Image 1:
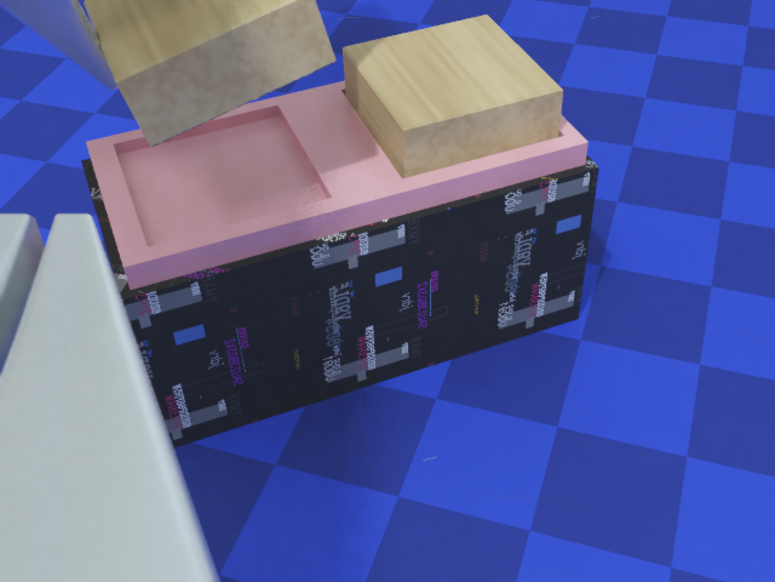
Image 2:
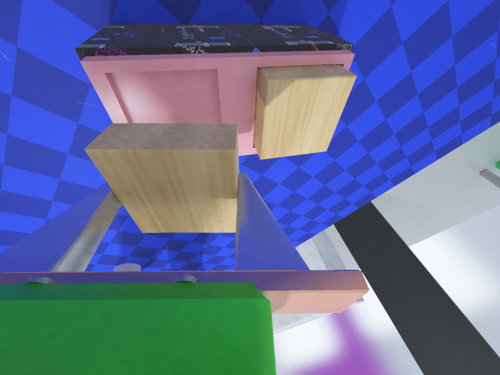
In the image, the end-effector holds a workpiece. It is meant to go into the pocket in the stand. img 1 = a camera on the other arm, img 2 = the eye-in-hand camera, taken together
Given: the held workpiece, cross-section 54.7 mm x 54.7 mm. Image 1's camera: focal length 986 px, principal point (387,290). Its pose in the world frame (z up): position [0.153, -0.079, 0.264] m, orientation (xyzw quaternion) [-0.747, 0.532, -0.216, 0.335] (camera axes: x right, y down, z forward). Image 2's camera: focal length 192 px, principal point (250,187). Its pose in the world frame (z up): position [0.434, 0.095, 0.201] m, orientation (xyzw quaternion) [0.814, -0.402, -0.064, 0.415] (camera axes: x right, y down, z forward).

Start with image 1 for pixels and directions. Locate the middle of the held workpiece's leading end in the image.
(219,63)
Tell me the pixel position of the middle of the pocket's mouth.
(218,169)
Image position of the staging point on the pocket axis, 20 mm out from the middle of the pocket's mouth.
(208,116)
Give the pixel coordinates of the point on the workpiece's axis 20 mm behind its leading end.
(192,1)
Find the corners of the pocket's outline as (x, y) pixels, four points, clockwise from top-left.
(113,144), (277,104), (332,197), (147,246)
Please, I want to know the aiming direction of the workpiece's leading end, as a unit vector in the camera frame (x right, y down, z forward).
[0.26, 0.69, 0.68]
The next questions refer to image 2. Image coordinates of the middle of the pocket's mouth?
(177,120)
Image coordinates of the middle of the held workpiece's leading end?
(188,170)
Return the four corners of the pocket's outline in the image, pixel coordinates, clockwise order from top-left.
(104,73), (217,68), (224,151), (145,160)
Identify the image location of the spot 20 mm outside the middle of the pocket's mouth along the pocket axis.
(176,137)
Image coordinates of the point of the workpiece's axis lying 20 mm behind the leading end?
(179,197)
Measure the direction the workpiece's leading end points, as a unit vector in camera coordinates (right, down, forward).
[-0.01, -0.70, 0.71]
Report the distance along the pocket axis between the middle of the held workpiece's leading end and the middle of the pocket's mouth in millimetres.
40.9 mm
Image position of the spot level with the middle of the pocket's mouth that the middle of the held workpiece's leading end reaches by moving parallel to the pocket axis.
(187,130)
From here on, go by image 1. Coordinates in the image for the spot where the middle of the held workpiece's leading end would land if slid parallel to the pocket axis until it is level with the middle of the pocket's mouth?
(239,178)
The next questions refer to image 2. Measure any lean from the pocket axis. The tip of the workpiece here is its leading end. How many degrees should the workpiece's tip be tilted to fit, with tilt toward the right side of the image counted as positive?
-13.2°
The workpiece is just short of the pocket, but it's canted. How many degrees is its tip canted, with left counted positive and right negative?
-13.2°
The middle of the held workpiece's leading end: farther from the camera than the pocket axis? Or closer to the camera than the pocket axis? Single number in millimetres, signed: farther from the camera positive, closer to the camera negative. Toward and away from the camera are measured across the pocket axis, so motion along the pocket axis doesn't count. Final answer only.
6.3
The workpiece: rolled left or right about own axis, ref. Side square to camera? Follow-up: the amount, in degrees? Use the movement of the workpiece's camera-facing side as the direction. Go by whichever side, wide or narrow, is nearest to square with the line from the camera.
left, 25.2°
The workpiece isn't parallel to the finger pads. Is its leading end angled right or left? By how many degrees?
0.0°
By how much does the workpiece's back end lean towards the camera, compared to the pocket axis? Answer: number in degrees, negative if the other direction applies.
0.5
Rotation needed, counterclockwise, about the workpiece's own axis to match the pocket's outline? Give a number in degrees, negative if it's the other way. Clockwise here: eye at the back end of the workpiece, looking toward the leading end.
-0.9
